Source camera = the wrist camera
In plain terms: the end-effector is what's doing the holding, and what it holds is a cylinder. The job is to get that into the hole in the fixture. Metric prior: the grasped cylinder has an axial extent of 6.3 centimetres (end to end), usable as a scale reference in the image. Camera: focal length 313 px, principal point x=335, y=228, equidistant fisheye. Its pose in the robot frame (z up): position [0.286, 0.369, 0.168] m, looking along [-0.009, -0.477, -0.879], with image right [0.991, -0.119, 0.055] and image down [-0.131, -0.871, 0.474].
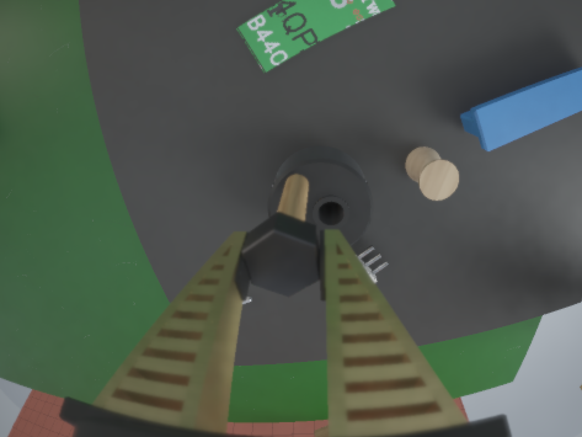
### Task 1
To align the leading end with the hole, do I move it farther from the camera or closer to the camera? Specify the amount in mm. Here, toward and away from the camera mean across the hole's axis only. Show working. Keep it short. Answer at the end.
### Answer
Leading end at x=297, y=185, hole at x=331, y=213
Gap along the axis ≈ 0.4 mm
Pushed straight in, it lands at x=297, y=184
Its miss has a component of 28.3 px closer to the camera
Scale that way ≈ 1.91 px/mm
Offset = 28.3 / 1.91 = 14.8 mm
Answer: farther, 14.8 mm
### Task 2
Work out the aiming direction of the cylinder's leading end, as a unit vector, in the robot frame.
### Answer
[0.02, 0.03, -1.00]
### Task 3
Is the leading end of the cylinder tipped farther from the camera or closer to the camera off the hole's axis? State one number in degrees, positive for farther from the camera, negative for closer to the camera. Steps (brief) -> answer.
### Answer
If it were straight, the cylinder would be seen about 21° from end-on
It's seen about 23° from end-on
Its tail end leans 23 - 21 = 2° farther from the camera, so its leading end points closer to the camera
Answer: -2
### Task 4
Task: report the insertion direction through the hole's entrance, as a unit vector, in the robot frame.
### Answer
[0.00, 0.00, -1.00]
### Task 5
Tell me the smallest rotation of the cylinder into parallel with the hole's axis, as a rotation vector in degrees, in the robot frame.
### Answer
[-2, 1, 0]
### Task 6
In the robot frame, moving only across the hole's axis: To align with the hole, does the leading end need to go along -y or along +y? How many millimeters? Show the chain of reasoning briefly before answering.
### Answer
Move right ≈ 16.6 mm, along [0.99, -0.16, 0.00]
Move farther from the camera ≈ 14.8 mm, along [-0.16, -0.99, 0.00]
y: 16.6 × -0.16 + 14.8 × -0.99 = -17.3 mm
Answer: -y, 17.3 mm
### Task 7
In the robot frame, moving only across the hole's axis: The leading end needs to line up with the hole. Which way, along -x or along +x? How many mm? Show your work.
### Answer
Move right ≈ 16.6 mm, along [0.99, -0.16, 0.00]
Move farther from the camera ≈ 14.8 mm, along [-0.16, -0.99, 0.00]
x: 16.6 × 0.99 + 14.8 × -0.16 = 14.1 mm
Answer: +x, 14.1 mm
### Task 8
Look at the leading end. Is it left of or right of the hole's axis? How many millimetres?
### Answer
left, 16.6 mm
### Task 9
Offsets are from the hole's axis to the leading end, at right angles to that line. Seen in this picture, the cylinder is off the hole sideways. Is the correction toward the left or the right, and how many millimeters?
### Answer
Toward the right, 16.6 mm
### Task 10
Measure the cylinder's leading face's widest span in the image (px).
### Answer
23 px
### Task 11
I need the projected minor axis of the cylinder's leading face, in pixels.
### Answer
21 px
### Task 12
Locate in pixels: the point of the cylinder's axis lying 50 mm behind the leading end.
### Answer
x=285, y=243
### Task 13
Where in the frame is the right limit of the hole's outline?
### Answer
x=344, y=213
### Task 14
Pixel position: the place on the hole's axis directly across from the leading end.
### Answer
x=331, y=214
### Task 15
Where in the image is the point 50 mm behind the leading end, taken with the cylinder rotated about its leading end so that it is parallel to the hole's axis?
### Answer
x=288, y=238
